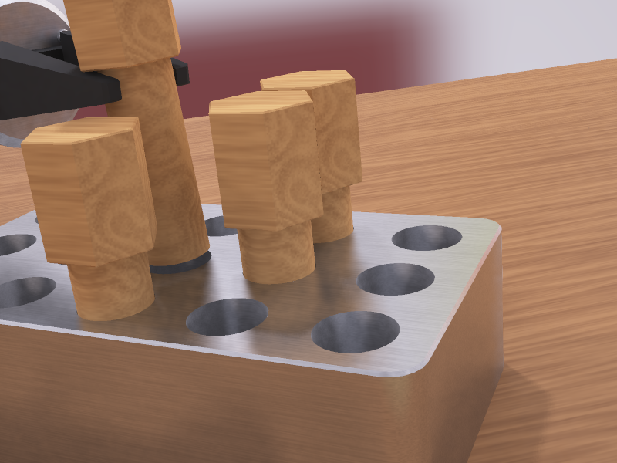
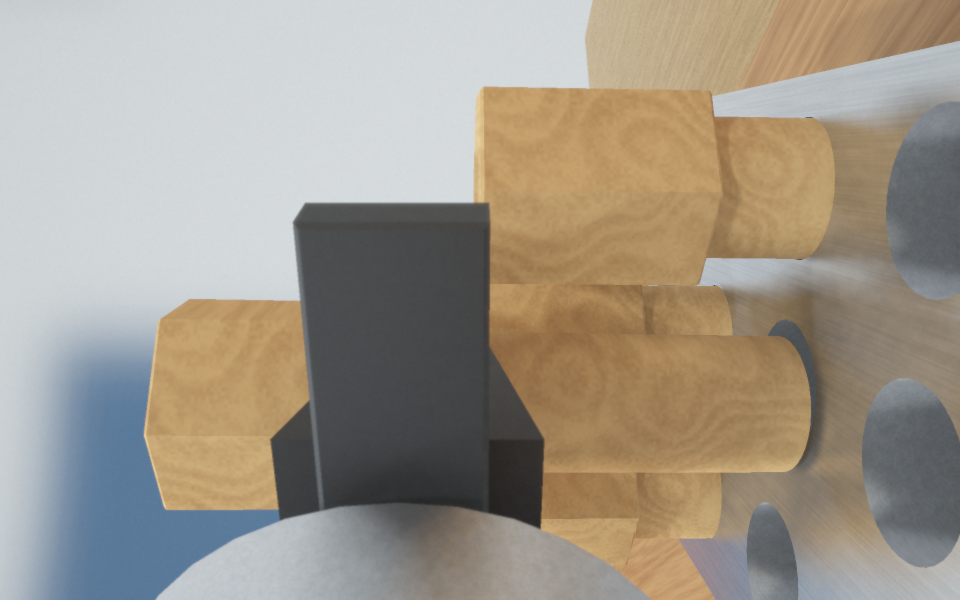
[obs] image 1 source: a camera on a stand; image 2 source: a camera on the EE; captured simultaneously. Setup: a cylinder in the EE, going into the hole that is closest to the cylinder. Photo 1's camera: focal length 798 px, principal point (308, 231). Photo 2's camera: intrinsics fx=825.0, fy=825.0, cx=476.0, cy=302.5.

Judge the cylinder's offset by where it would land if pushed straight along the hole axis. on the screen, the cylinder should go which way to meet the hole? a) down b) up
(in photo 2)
b
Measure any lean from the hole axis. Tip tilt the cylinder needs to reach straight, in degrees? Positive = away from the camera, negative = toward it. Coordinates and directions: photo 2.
-3.2°
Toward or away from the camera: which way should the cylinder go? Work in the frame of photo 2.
Away from the camera
